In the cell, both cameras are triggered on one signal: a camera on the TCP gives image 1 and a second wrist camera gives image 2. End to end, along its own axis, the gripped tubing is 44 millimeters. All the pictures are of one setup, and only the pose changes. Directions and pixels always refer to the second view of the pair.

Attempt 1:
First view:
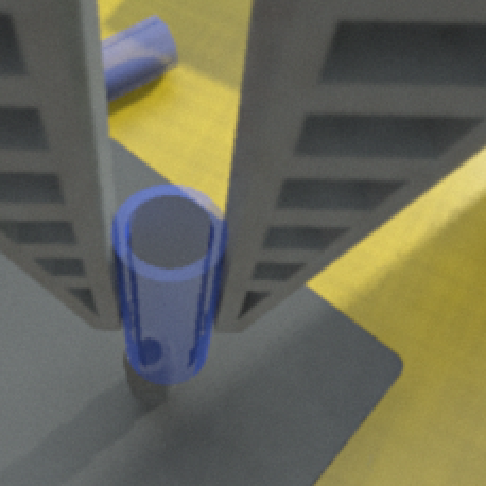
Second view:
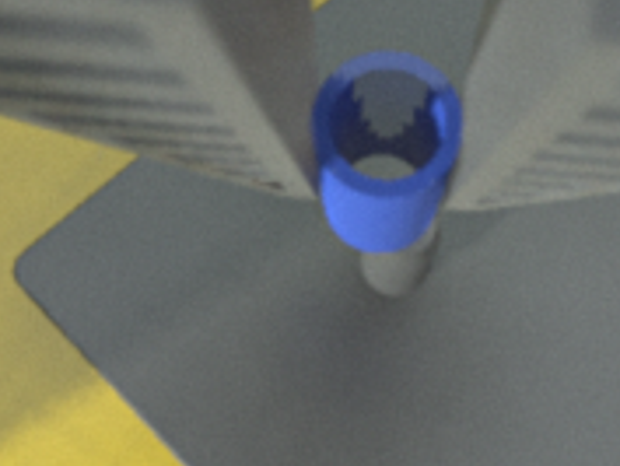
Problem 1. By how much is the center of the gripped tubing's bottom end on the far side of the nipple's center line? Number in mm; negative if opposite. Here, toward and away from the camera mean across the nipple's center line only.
1
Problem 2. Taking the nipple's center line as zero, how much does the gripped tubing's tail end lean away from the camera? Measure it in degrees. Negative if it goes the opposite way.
-5
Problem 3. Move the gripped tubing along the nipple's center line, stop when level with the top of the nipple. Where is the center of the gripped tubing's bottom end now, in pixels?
x=378, y=211
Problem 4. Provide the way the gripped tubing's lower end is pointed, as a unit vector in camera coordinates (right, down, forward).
[-0.11, 0.29, 0.95]

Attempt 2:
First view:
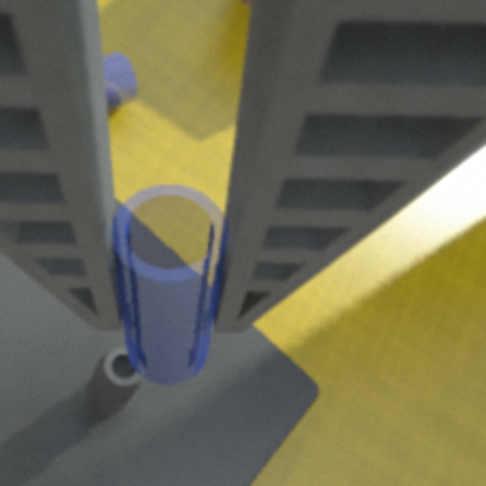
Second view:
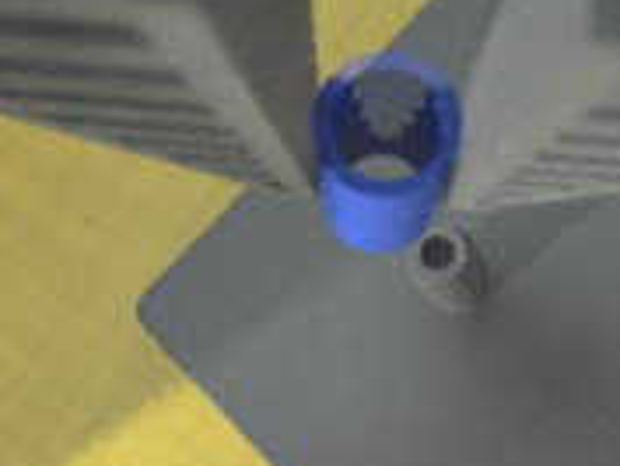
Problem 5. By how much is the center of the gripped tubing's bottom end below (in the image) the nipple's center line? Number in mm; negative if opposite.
-3
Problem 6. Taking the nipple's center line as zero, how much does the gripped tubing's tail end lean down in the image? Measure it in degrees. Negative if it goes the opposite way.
5
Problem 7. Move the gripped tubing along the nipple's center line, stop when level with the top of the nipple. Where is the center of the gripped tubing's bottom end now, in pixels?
x=411, y=235
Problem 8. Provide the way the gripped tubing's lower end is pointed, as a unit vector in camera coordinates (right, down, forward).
[-0.11, 0.29, 0.95]

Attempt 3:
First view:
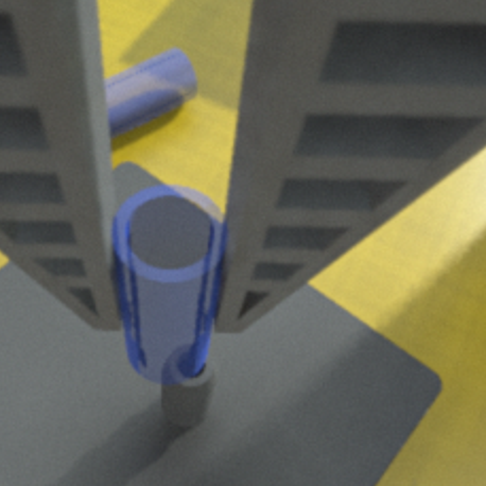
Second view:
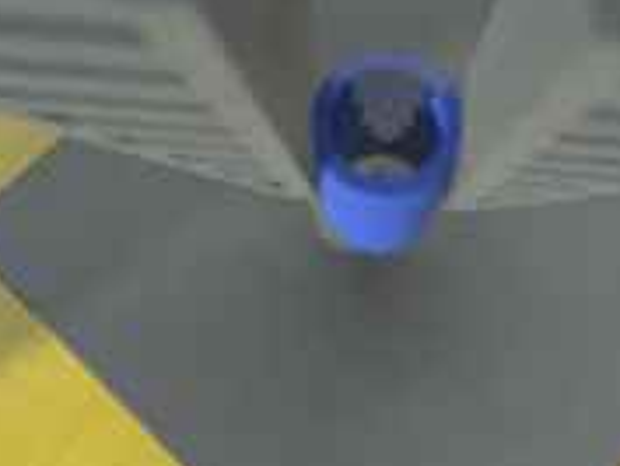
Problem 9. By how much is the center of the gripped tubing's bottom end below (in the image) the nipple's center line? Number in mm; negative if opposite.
2
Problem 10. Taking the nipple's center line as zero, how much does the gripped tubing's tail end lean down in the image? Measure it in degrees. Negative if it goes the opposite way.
0
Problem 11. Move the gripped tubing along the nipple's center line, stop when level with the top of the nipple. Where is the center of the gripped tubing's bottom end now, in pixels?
x=380, y=203
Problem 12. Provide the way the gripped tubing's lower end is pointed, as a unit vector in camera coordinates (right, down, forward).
[-0.10, 0.30, 0.95]

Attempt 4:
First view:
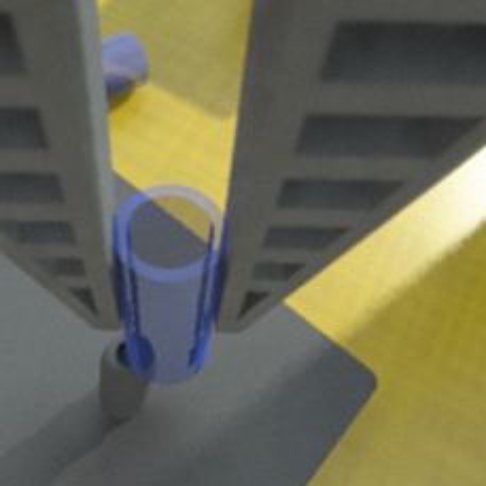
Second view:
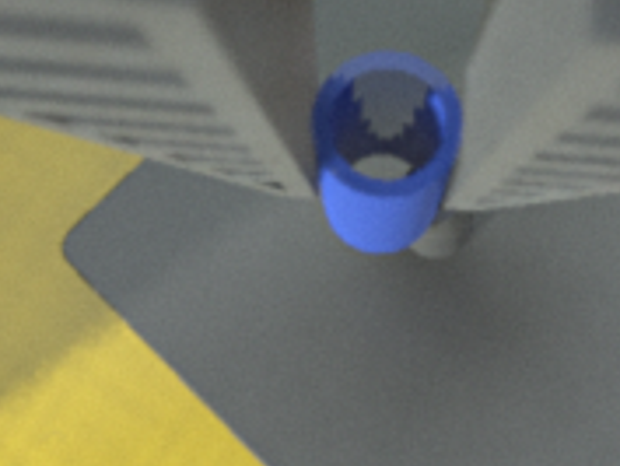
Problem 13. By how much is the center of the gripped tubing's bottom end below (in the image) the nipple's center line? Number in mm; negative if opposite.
1
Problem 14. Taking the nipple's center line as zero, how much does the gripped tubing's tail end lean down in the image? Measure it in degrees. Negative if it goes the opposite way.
1
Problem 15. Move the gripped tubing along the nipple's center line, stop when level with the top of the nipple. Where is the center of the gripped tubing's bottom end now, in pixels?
x=381, y=198
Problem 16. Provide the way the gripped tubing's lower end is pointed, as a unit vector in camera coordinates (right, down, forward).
[-0.11, 0.29, 0.95]
